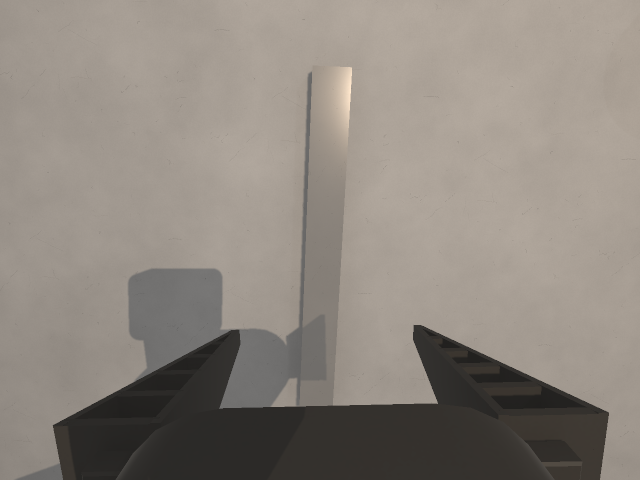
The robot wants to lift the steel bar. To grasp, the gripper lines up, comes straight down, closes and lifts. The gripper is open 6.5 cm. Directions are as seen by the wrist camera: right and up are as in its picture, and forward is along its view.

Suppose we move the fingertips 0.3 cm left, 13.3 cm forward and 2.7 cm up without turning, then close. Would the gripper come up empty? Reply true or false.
false

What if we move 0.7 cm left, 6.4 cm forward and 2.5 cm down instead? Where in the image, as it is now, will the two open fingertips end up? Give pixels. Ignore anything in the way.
(252, 351) and (370, 348)

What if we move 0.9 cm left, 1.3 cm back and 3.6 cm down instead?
(204, 452) and (395, 448)
